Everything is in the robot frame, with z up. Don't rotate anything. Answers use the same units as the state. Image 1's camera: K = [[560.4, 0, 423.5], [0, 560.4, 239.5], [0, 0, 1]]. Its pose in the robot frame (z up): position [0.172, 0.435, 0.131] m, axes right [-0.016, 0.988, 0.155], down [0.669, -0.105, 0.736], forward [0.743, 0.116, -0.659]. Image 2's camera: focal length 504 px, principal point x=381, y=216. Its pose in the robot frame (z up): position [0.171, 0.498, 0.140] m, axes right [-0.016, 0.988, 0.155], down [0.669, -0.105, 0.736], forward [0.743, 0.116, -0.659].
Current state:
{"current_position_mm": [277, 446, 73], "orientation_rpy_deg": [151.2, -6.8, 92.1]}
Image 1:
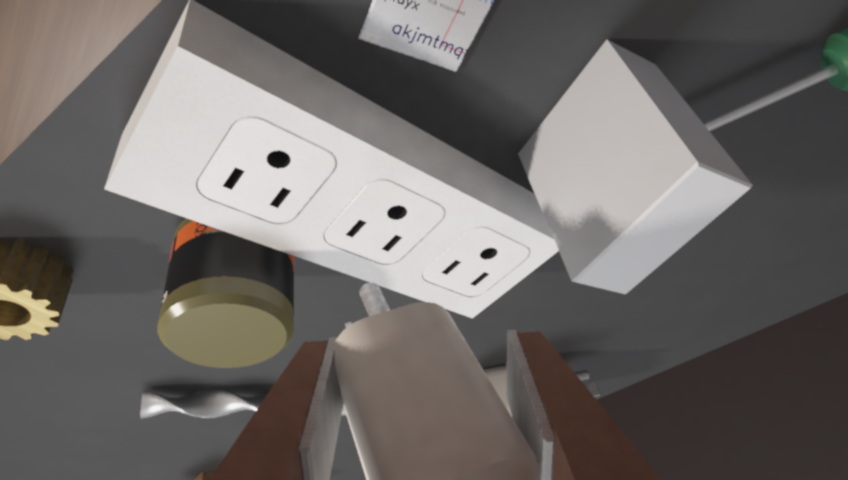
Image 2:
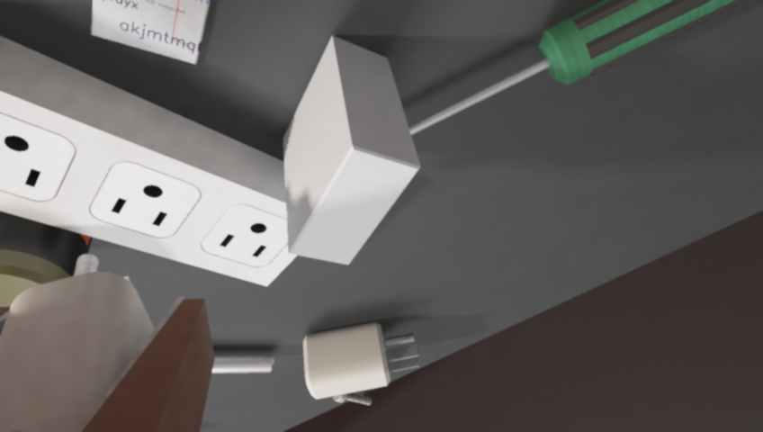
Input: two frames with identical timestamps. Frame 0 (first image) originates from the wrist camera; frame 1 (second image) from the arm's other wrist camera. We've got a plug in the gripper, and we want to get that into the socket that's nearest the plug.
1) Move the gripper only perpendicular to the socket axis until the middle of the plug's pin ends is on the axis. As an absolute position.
[282, 452, 73]

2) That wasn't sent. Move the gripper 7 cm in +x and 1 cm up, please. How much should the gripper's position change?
[70, 0, 10]
